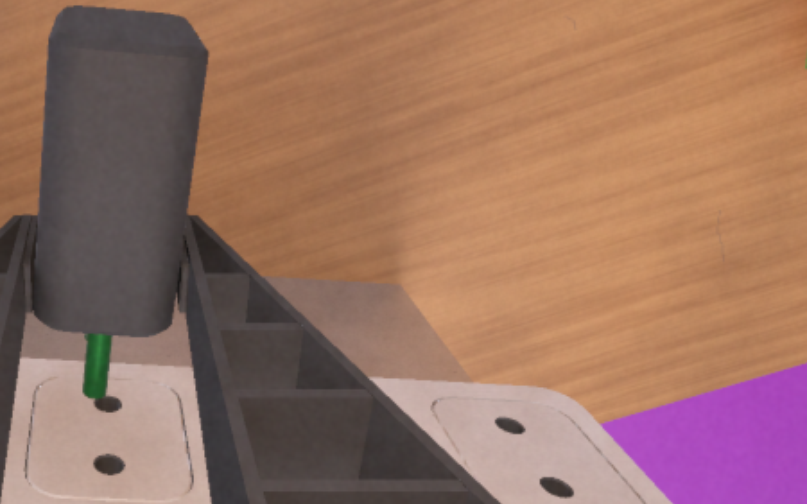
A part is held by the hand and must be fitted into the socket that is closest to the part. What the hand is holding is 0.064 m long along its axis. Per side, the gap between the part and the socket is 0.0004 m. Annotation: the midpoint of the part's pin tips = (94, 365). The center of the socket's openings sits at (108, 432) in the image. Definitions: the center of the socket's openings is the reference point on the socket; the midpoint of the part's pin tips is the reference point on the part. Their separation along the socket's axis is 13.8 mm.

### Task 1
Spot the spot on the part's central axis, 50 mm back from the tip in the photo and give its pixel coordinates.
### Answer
(119, 108)
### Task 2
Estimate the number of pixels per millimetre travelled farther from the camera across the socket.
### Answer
3.2
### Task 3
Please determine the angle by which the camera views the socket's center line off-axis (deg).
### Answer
53°
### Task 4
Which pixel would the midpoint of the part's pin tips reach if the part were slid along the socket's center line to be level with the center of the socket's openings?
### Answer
(90, 425)
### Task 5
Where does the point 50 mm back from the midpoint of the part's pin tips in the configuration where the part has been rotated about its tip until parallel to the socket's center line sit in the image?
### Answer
(114, 108)
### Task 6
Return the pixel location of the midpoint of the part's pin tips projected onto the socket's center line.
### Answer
(113, 372)
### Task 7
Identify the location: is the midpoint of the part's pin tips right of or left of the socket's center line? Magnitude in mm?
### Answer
Left, 3.7 mm
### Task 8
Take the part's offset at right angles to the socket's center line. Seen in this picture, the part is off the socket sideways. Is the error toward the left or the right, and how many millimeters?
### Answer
Toward the left, 3.7 mm
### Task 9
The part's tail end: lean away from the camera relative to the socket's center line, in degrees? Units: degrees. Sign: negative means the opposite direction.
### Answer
1
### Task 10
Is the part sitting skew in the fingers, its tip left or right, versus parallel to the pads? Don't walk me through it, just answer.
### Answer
Left
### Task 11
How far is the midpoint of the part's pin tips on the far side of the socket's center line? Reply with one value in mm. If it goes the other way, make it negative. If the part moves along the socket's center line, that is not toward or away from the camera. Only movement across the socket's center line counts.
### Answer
1.9
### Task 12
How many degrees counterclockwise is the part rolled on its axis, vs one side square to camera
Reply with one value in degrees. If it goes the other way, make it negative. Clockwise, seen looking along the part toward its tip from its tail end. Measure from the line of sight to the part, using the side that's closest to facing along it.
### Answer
2
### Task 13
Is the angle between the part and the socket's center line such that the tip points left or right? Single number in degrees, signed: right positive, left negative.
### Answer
-1
